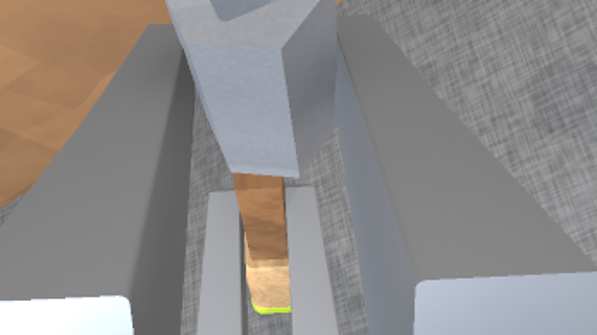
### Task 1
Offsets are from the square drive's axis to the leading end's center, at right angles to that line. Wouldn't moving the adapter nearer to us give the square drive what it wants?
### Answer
No

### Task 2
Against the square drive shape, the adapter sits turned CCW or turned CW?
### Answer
CCW

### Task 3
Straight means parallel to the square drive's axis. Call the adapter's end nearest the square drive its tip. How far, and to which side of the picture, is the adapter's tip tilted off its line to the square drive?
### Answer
2.1° to the right

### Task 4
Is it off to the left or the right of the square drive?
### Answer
right

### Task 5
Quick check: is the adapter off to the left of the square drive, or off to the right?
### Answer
It's off to the right.
